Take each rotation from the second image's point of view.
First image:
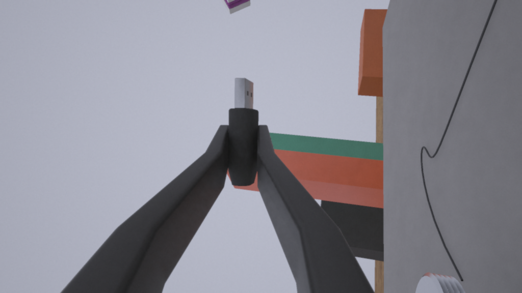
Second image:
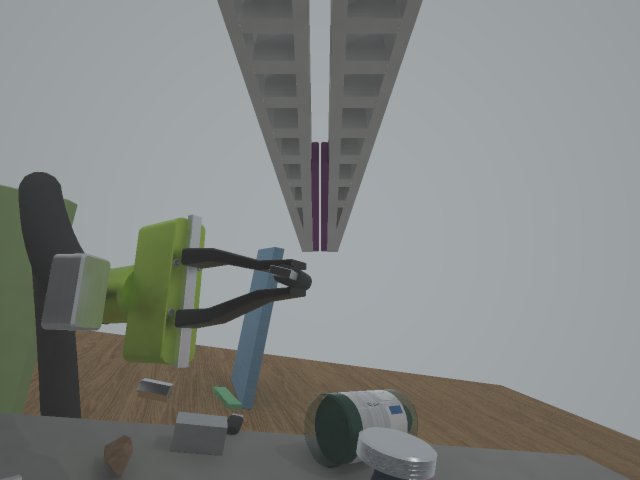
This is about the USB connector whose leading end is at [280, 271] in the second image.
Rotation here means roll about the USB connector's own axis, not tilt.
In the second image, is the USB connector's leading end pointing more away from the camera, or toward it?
Toward
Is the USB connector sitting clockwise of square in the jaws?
Yes
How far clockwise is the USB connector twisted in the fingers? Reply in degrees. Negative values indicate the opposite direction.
14
